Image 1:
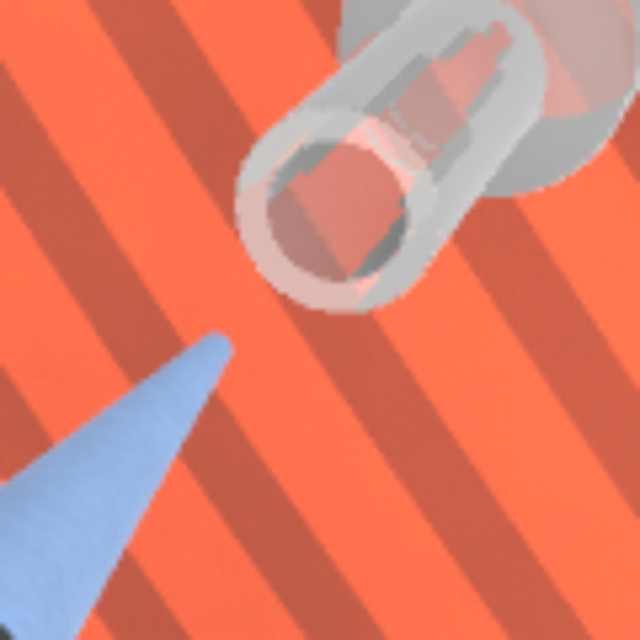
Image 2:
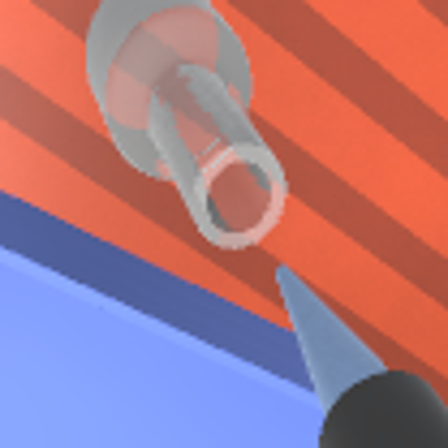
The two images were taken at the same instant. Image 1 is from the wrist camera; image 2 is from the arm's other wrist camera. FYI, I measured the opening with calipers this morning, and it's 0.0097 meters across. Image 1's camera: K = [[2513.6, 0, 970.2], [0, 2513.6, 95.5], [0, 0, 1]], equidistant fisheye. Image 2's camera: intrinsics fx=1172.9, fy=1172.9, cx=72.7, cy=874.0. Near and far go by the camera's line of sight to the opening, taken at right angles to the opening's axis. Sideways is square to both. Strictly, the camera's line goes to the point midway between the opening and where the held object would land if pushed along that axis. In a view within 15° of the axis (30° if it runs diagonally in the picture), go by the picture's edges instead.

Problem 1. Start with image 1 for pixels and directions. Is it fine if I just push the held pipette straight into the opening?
Yes. It's lined up and straight, so guide it straight in.
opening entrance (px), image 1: (336, 211)
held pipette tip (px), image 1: (216, 348)
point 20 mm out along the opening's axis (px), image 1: (258, 297)
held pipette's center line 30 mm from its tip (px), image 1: (34, 556)
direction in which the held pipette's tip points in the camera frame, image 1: [-0.01, -0.21, 0.98]
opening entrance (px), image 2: (239, 197)
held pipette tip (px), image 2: (282, 272)
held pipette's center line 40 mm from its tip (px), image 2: (364, 406)
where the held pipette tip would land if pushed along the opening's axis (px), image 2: (237, 198)
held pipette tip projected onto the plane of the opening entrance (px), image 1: (339, 212)
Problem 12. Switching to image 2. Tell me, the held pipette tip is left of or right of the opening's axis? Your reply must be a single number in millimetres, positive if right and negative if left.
-0.2
